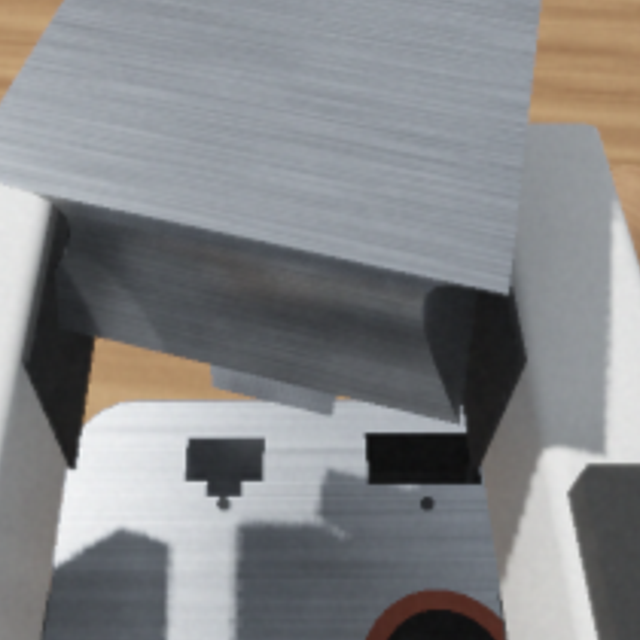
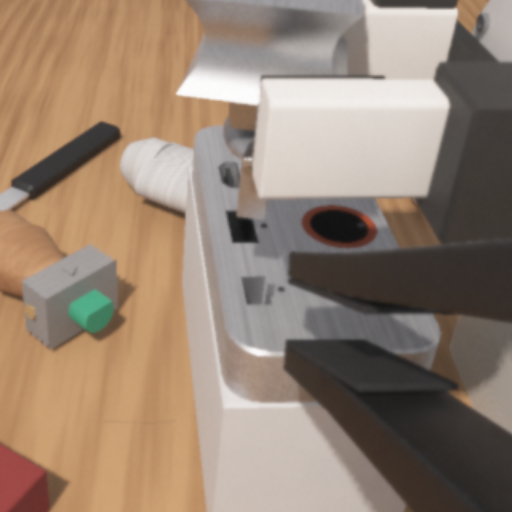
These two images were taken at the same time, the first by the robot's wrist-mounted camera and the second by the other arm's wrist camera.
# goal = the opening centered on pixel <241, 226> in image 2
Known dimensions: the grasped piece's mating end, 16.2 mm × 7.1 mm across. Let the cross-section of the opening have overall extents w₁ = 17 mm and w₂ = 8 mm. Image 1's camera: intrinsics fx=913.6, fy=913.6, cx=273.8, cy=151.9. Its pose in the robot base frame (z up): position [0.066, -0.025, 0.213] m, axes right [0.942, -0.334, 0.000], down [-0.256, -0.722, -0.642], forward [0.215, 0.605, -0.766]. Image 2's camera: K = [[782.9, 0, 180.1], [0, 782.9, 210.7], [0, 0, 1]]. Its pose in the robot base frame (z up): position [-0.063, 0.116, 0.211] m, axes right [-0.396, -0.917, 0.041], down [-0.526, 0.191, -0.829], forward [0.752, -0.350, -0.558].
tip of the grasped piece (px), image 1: (278, 379)
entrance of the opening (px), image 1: (422, 458)
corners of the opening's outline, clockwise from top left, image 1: (364, 433), (474, 433), (482, 484), (367, 484)
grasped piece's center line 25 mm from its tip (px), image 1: (279, 279)
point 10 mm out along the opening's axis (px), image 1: (431, 431)
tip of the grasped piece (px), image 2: (253, 202)
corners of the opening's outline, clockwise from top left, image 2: (225, 210), (250, 210), (259, 243), (232, 243)
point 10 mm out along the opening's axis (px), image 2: (244, 198)
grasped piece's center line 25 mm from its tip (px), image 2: (263, 116)
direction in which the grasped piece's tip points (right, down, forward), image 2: [-0.04, 0.83, 0.56]
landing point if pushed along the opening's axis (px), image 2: (246, 271)
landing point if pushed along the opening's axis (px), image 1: (278, 447)

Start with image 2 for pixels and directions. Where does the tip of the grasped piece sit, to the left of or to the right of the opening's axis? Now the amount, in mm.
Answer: right, 2.6 mm

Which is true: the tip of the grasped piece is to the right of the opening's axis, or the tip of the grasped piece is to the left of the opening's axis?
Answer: right

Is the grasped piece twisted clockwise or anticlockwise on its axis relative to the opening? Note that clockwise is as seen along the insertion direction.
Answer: clockwise

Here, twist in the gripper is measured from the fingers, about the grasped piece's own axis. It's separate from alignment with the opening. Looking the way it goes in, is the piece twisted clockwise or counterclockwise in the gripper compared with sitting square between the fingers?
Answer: It's twisted clockwise in the gripper.

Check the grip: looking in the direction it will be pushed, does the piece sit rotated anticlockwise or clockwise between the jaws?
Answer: It sits rotated clockwise between the jaws.

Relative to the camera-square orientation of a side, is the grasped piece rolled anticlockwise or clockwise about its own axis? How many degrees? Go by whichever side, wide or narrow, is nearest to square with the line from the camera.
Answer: clockwise, 3 degrees

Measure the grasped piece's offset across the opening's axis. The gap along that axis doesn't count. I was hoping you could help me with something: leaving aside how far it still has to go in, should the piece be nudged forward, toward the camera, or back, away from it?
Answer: back

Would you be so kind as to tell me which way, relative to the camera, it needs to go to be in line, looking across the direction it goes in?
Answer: Away from the camera
